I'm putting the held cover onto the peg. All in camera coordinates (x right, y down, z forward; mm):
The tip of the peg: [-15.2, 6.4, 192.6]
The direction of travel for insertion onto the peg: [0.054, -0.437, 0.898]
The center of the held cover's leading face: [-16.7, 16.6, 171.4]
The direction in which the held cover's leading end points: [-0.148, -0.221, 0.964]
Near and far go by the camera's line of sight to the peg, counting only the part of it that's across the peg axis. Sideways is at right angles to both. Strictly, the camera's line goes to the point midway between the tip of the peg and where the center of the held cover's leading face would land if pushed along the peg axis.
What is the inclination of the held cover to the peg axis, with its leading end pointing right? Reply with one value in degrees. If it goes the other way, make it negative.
-8

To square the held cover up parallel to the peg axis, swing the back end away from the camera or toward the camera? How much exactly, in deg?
away, 16 degrees

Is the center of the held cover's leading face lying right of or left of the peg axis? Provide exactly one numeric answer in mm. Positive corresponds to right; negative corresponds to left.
0
